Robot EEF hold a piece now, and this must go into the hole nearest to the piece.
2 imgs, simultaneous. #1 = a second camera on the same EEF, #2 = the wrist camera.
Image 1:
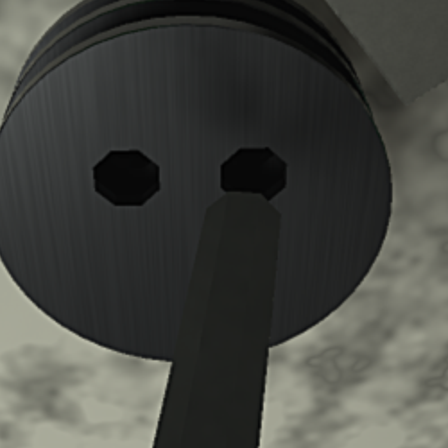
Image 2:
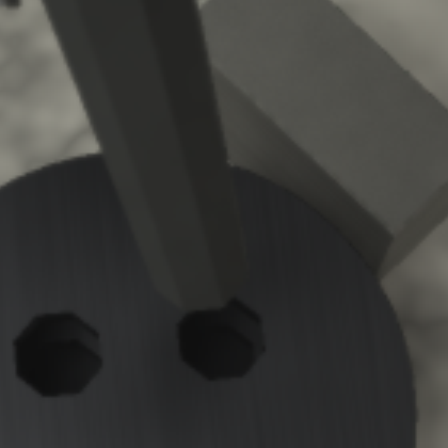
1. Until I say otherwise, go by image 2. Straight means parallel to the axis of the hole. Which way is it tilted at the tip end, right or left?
right
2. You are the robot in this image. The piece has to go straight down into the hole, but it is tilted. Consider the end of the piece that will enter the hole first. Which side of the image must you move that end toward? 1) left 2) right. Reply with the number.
1
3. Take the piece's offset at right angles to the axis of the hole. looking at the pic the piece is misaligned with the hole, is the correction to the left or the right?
to the right
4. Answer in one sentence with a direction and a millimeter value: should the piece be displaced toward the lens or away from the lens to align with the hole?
It should be displaced 3.5 mm toward the lens.
